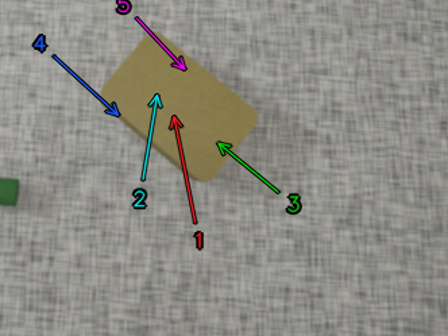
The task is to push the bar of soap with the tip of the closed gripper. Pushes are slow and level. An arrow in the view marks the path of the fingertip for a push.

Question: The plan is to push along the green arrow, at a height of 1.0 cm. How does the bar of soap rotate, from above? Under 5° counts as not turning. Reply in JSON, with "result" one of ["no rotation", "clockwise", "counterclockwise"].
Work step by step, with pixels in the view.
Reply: The push goes from (278, 192) to (218, 143).
In the view, it goes mostly left.
The center of mass is at (175, 107).
The push's line passes through the center of mass.
Pushing left, through the center of mass, slides it with almost no turn.
Answer: {"result": "no rotation"}
